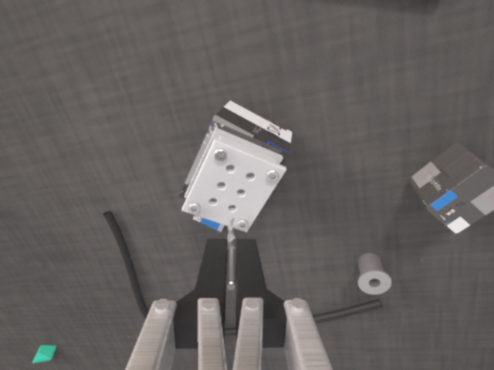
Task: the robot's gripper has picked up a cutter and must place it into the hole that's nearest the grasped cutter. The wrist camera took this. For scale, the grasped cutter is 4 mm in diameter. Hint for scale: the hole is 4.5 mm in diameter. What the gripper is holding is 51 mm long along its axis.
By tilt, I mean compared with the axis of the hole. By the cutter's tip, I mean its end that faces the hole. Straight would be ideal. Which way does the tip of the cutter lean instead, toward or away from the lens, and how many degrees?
Away from the lens, 9°
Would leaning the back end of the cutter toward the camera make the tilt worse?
Yes
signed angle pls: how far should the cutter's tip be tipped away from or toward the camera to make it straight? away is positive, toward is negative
-9°
